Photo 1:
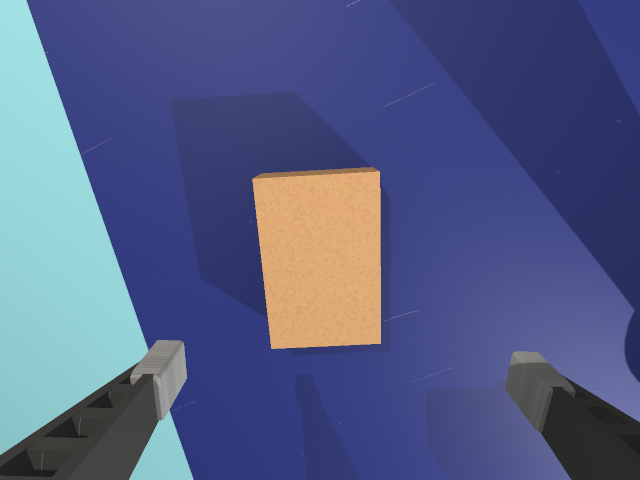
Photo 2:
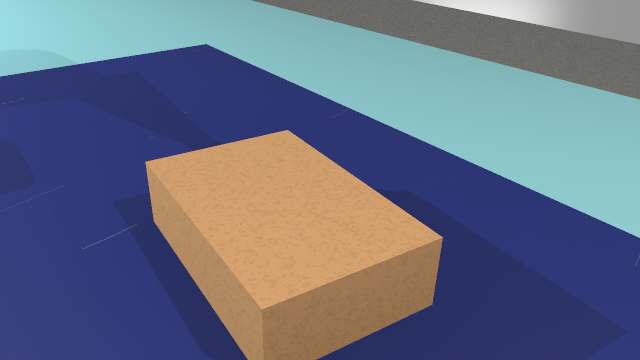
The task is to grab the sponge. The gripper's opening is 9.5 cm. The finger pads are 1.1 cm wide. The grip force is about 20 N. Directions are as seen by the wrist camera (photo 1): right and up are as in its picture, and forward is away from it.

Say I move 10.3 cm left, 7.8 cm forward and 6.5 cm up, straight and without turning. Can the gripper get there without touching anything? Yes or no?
No

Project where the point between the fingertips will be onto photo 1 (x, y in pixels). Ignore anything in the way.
(139, 187)

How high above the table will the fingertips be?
0.5 cm
